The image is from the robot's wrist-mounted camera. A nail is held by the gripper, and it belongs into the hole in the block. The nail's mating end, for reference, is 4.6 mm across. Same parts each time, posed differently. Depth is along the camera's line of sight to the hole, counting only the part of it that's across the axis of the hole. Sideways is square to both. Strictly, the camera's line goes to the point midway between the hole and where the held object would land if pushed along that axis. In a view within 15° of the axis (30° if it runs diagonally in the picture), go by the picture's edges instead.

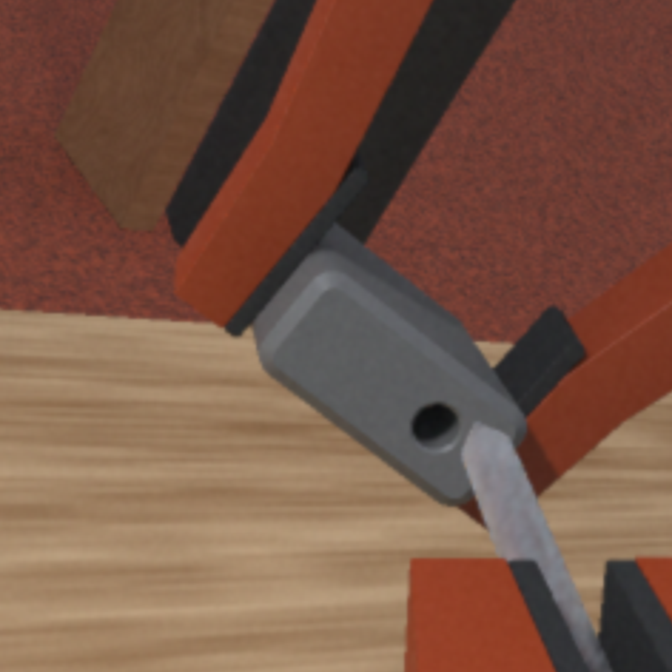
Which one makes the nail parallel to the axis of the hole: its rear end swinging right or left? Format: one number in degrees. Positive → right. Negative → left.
3.1
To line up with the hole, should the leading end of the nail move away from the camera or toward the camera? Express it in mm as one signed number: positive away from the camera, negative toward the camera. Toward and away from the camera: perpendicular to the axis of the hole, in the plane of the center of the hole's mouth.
6.0
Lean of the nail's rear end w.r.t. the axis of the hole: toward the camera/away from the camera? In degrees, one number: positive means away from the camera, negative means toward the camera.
2.7
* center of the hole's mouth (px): (436, 428)
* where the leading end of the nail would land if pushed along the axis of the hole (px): (440, 363)
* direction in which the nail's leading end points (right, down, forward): [0.04, -0.42, 0.91]

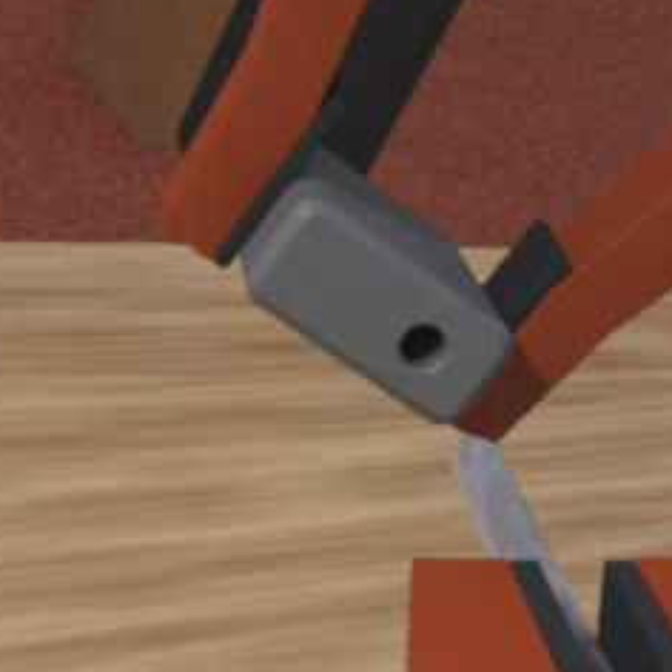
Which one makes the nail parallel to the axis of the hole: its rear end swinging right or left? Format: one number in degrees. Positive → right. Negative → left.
0.0
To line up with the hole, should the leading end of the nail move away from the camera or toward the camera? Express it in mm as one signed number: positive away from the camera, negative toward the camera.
0.0
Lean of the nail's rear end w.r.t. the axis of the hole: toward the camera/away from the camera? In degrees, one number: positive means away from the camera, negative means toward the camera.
0.0
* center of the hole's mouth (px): (423, 348)
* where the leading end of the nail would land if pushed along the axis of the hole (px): (423, 348)
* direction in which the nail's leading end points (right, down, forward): [0.02, -0.40, 0.92]

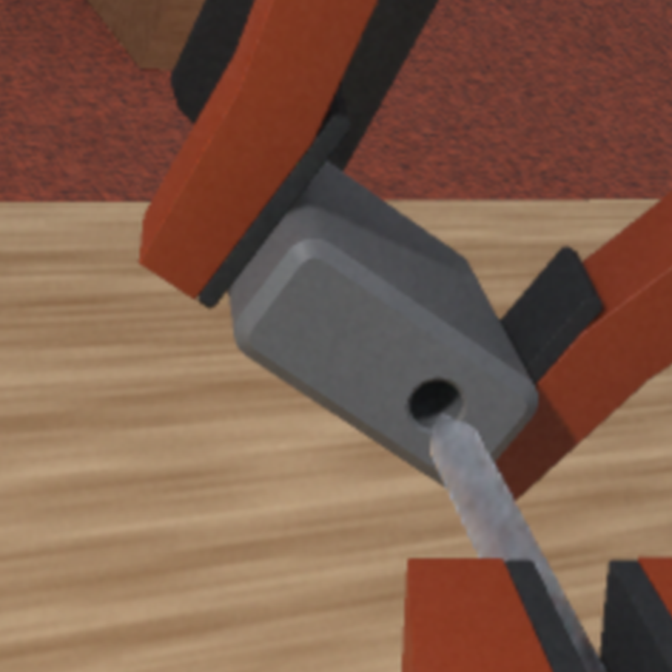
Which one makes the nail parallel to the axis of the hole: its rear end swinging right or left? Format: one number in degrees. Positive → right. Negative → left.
-2.3
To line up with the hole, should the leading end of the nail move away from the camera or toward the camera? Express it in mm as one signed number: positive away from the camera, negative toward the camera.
-0.1
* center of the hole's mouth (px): (436, 406)
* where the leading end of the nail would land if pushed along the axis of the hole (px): (436, 407)
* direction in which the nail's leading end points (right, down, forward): [-0.03, -0.44, 0.90]

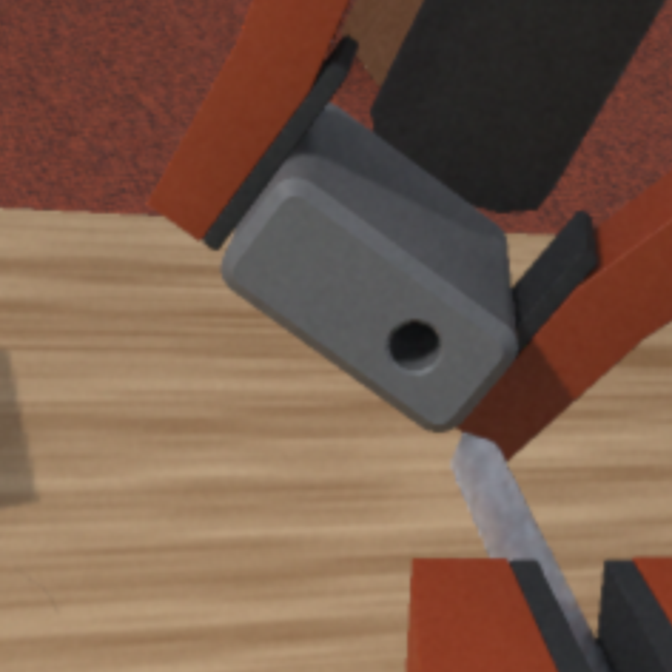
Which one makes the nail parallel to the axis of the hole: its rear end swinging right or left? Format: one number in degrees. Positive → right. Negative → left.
-8.8
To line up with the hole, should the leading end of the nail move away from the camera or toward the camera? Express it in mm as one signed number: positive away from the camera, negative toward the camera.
-5.8
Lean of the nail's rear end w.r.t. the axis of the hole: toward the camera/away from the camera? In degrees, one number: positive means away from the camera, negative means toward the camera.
-0.3
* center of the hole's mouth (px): (414, 347)
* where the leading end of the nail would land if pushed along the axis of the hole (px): (464, 404)
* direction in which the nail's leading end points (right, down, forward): [0.02, -0.40, 0.92]

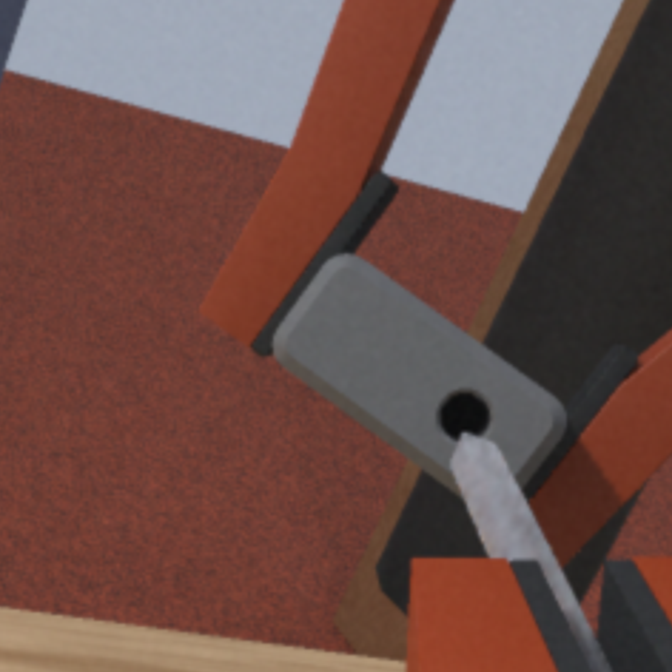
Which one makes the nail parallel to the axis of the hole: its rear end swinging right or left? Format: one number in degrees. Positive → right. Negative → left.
-8.4
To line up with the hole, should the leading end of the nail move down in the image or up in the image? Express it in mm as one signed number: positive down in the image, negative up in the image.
-1.6
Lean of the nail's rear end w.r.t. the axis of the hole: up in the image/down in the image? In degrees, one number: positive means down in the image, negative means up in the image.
18.4
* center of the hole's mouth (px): (465, 417)
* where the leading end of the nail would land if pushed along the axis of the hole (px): (463, 434)
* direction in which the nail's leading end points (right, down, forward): [0.02, -0.40, 0.92]

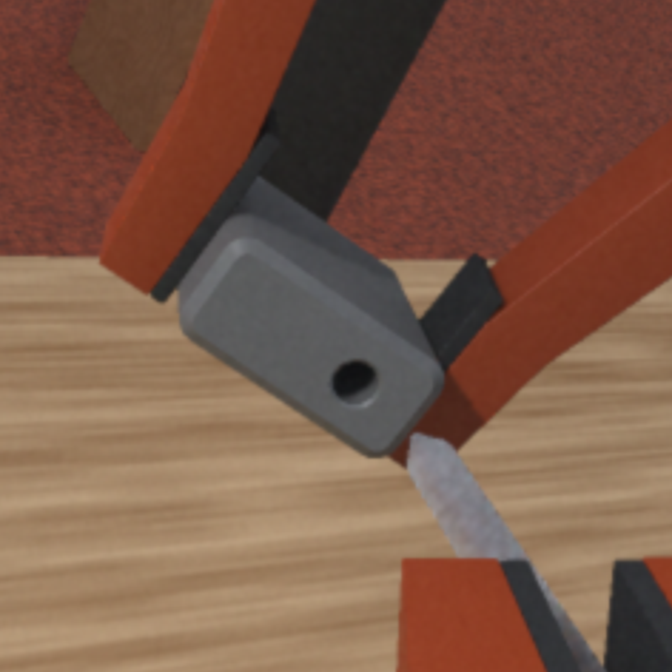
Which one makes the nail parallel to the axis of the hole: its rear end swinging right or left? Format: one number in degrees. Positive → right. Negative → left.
-4.4
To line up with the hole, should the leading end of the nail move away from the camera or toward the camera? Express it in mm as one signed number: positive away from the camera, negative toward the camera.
3.1
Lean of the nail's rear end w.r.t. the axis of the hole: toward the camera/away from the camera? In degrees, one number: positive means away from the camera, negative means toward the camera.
1.8
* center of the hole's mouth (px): (355, 384)
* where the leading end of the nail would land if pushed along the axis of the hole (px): (379, 346)
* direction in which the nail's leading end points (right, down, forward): [-0.06, -0.40, 0.92]

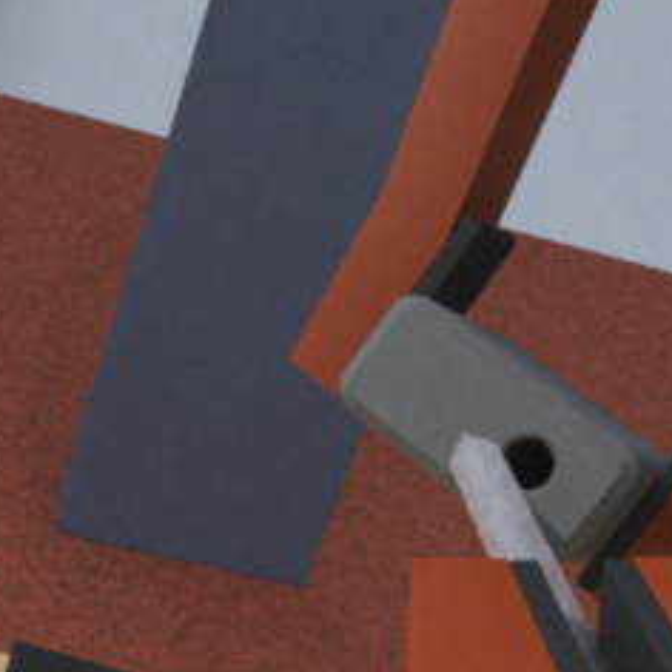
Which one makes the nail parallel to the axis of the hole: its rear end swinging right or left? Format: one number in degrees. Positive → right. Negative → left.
-20.9
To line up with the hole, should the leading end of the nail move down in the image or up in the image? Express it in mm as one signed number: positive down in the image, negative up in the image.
2.6
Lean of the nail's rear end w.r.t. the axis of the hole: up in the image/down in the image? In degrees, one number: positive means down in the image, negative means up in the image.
23.6
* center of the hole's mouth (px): (527, 464)
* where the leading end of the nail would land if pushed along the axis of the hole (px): (471, 438)
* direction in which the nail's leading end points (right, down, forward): [0.02, -0.40, 0.92]

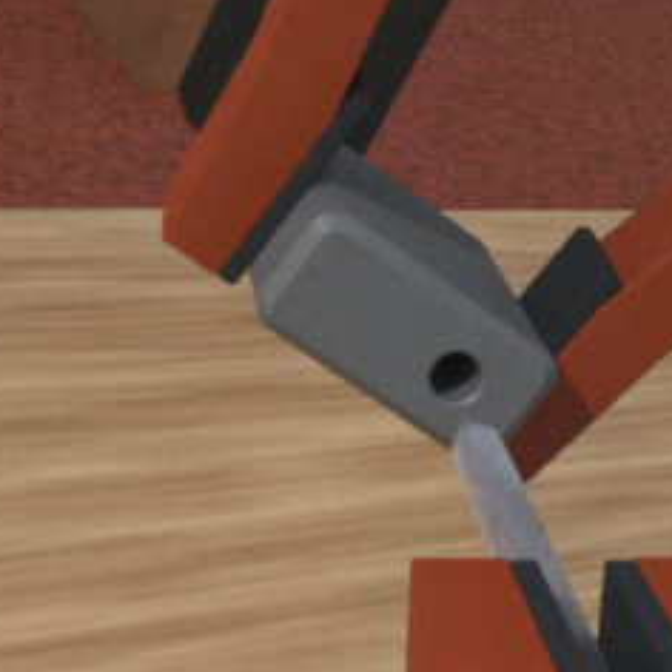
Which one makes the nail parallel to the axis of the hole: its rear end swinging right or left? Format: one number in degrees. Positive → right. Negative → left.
0.0
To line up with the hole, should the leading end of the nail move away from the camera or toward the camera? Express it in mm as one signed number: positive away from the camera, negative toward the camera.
-2.0
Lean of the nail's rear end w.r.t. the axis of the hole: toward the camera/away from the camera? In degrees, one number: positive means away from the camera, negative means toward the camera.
0.2
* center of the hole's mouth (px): (456, 378)
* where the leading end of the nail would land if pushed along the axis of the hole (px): (456, 399)
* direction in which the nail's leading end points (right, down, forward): [0.02, -0.43, 0.90]
